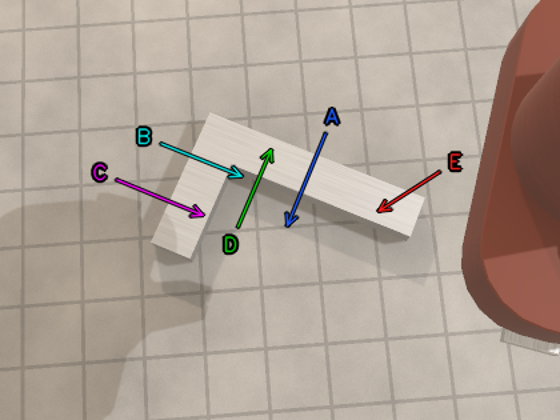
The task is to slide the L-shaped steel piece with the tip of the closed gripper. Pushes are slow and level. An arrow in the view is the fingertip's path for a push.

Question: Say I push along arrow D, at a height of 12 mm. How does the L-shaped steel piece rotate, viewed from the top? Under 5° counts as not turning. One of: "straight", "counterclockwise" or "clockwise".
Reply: clockwise
